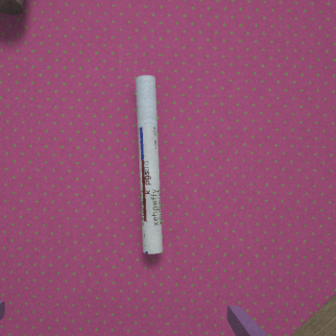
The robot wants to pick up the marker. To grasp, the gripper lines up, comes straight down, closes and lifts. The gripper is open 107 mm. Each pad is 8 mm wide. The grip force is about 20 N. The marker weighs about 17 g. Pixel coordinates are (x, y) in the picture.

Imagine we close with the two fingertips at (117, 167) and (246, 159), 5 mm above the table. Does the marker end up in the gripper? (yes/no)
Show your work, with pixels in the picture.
Way in: clear.
The fingers overlap it by 11 mm from their tips.
Width at the pads: 15 mm
Once gripped, the pads press on it head-on.
Weight: about 17 g
Center of mass: (149, 164), 0 mm horizontally from the middle of where it's gripped
The pads can hold that.
Answer: yes
